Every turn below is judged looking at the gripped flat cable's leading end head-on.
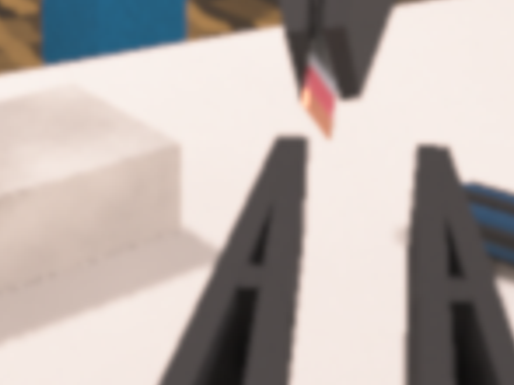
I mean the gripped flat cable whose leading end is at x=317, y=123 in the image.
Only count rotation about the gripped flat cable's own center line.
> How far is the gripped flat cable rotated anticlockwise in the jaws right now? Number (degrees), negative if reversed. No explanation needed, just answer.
20

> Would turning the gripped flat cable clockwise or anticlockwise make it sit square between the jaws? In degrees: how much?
20 deg clockwise
